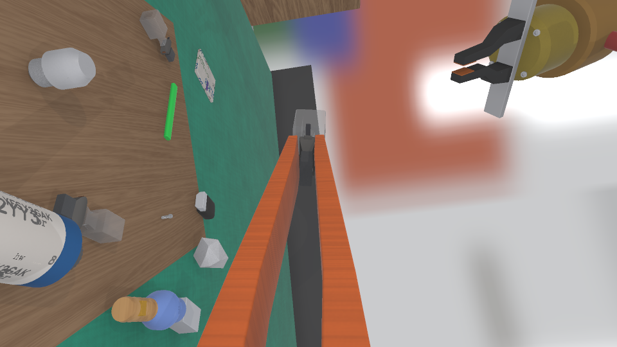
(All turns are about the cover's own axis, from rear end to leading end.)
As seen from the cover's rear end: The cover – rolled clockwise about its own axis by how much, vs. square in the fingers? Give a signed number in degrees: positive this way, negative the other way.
5
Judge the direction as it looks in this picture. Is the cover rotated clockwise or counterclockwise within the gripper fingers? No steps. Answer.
clockwise
